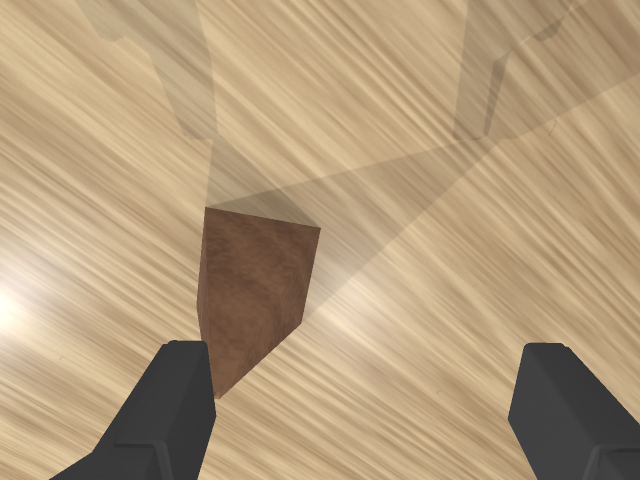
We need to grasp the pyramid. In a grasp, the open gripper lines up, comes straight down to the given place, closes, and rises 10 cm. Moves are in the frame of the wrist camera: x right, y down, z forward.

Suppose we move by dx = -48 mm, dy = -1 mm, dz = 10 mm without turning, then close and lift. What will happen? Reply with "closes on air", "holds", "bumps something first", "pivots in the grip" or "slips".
holds

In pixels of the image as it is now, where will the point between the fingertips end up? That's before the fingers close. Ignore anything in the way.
(192, 365)
